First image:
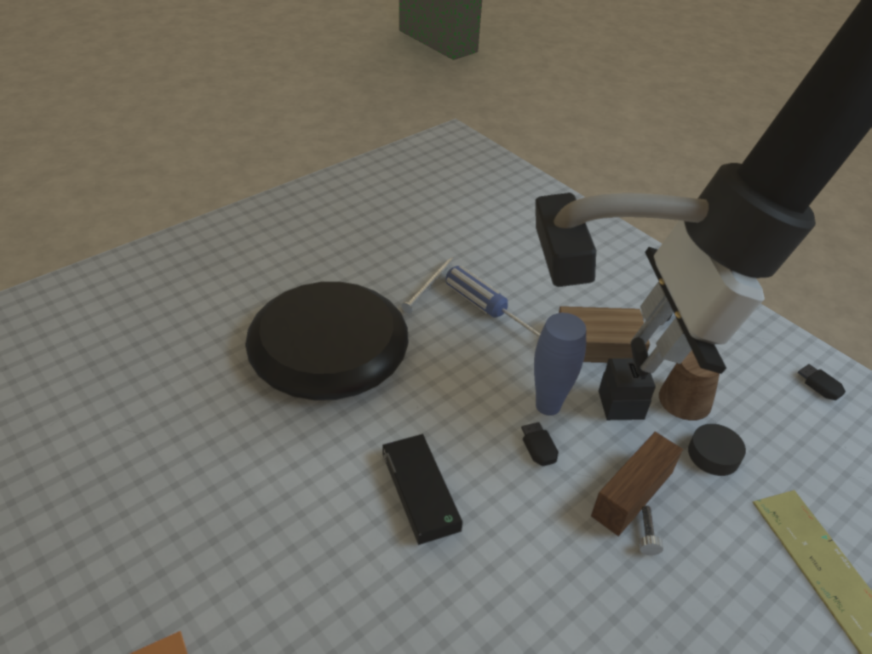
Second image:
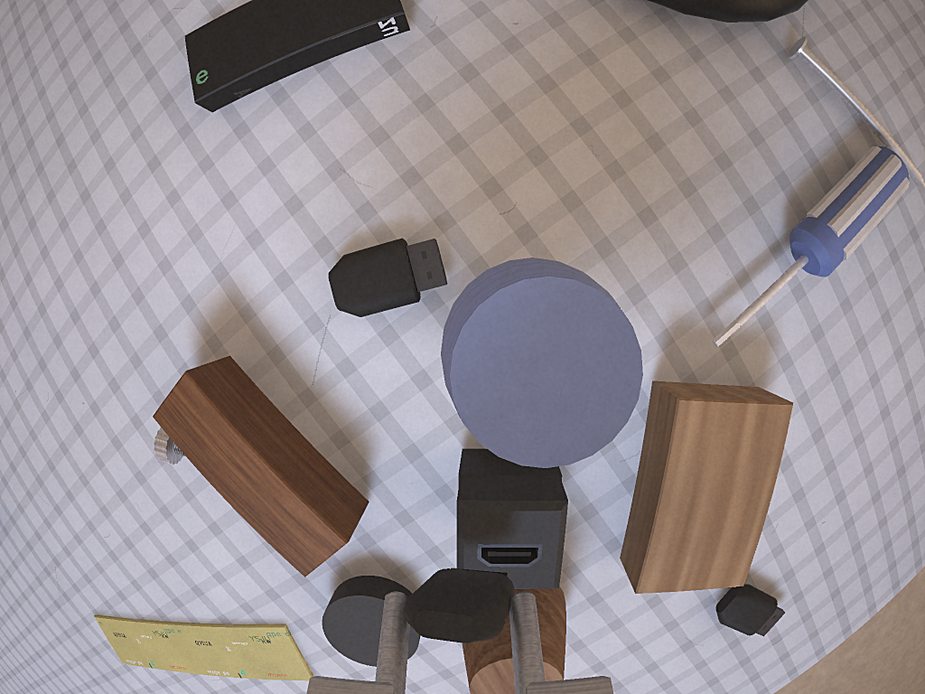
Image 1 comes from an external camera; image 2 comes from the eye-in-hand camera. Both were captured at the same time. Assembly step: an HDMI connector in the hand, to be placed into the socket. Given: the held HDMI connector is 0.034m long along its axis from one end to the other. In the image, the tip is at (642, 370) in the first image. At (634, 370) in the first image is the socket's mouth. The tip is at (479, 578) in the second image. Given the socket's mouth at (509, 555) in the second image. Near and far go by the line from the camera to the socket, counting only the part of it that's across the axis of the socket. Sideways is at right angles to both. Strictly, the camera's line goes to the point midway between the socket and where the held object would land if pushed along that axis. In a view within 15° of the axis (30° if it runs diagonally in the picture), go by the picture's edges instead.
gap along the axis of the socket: 8.1 mm
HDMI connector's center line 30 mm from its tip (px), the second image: (450, 619)
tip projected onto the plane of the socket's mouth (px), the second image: (479, 561)
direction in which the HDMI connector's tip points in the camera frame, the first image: [0.28, 0.56, 0.78]

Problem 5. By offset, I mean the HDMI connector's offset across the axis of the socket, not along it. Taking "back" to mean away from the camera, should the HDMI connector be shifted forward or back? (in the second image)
forward

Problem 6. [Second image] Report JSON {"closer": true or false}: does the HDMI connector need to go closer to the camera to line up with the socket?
{"closer": true}
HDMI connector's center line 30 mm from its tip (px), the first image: (639, 347)
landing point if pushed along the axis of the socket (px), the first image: (639, 378)
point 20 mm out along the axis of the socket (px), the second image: (512, 602)

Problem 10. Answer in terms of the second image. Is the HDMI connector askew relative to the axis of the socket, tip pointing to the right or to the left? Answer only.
right

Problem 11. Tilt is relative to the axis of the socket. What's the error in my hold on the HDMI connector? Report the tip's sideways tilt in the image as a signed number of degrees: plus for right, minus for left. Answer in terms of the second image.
8°
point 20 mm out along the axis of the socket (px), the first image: (640, 351)

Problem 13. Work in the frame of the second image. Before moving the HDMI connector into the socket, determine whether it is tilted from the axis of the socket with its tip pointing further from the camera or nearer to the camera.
further

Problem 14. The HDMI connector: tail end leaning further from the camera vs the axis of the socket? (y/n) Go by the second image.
no
